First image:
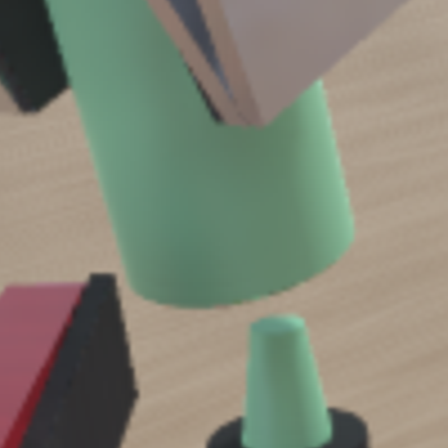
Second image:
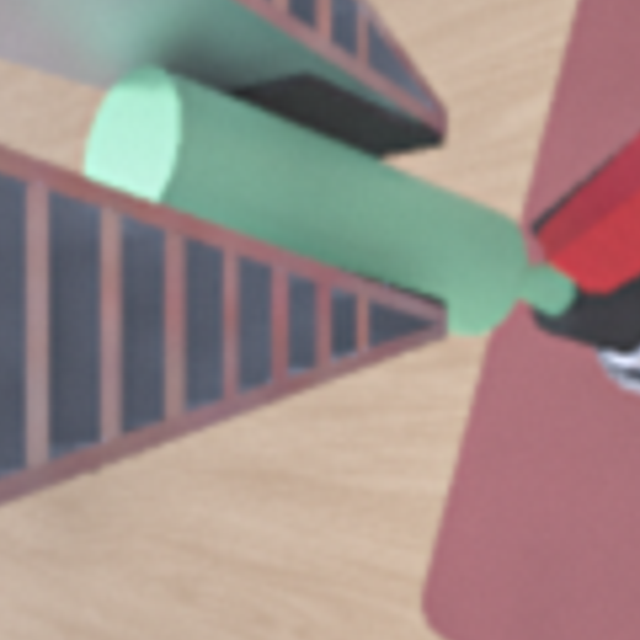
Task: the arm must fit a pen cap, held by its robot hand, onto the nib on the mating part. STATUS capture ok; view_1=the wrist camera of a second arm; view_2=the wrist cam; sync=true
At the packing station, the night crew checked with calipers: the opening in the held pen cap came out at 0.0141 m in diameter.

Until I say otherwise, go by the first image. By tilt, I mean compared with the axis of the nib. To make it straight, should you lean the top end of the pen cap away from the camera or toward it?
away
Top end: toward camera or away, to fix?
away
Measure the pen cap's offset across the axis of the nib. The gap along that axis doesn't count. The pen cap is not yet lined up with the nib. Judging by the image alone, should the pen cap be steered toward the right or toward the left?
Toward the right
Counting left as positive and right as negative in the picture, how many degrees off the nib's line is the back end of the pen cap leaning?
8°
